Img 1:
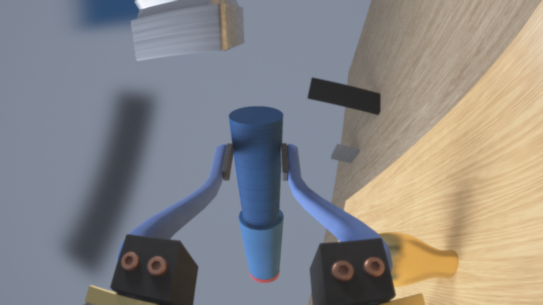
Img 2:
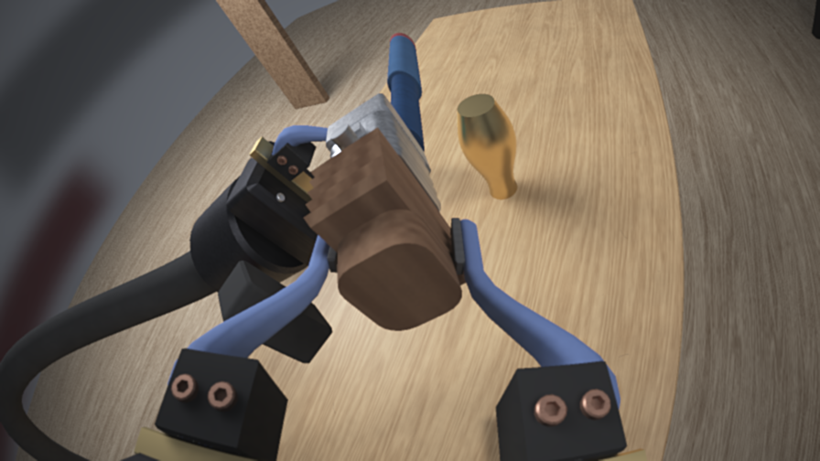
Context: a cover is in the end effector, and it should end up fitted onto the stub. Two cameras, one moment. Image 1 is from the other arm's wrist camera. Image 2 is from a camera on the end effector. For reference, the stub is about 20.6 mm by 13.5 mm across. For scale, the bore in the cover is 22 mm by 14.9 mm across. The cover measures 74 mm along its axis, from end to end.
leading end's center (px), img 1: (192, 49)
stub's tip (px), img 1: (255, 114)
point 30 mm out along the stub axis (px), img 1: (253, 35)
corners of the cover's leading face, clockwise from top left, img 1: (133, 61), (169, 49), (245, 42), (226, 51)
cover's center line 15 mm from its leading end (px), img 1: (188, 7)
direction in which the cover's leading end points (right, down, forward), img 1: [0.02, 0.85, 0.52]
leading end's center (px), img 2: (377, 141)
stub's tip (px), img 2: (407, 143)
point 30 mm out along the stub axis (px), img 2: (408, 183)
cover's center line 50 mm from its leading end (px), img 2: (390, 223)
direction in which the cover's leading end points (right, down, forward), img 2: [-0.15, -0.63, 0.76]
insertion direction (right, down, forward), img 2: [-0.03, -0.72, 0.69]
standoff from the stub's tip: 26.2 mm
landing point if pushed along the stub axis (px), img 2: (380, 110)
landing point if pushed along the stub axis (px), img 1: (202, 114)
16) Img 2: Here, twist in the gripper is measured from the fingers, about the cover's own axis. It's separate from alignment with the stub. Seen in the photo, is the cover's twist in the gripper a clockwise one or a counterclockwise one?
It's a counterclockwise twist.
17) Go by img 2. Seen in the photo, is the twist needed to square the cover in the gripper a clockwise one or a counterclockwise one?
It's a clockwise twist.
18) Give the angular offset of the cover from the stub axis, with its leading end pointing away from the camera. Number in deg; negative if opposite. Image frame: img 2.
6.5
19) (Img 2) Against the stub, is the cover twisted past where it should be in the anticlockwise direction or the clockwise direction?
clockwise
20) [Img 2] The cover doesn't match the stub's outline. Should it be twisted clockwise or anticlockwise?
anticlockwise
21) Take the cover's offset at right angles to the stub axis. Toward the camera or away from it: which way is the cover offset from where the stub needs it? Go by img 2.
Toward
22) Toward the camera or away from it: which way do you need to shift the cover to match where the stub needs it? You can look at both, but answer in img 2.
Away
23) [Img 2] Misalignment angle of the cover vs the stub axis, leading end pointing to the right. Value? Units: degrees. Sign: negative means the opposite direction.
-6.5
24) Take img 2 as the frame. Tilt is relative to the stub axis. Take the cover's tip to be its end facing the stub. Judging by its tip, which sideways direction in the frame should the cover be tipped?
Right
